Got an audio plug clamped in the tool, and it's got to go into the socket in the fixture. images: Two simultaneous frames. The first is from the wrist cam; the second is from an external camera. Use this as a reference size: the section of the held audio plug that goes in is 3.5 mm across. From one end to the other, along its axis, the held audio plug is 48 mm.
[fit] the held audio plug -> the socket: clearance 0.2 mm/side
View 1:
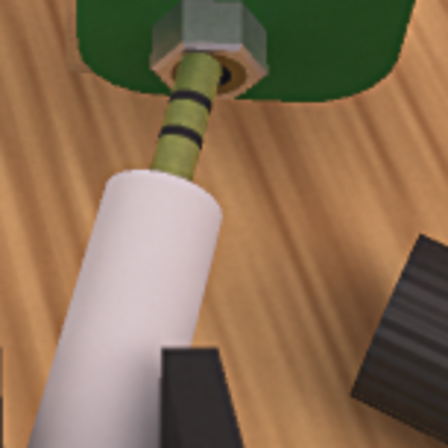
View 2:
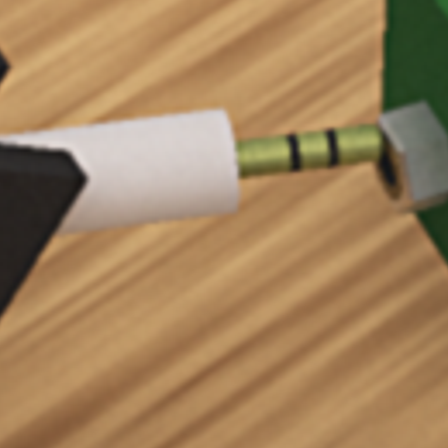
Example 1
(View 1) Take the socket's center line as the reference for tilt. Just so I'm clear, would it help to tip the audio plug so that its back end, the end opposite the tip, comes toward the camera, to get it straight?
No
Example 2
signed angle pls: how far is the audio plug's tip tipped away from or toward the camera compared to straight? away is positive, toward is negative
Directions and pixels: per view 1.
+2°
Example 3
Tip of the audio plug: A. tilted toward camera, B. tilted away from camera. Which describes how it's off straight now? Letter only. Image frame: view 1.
B
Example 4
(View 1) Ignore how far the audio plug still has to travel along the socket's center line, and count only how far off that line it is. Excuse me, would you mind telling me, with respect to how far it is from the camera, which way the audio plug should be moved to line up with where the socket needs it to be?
Farther from the camera
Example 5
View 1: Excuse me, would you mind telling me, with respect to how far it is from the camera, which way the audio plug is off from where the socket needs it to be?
Too near the camera
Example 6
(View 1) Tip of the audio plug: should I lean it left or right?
Left.
